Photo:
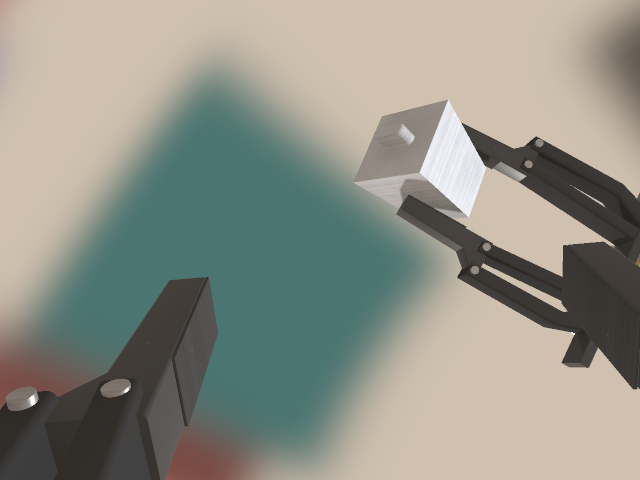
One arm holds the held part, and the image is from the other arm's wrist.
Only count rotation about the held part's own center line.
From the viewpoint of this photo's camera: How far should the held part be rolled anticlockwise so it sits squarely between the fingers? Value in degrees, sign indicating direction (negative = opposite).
-10.6
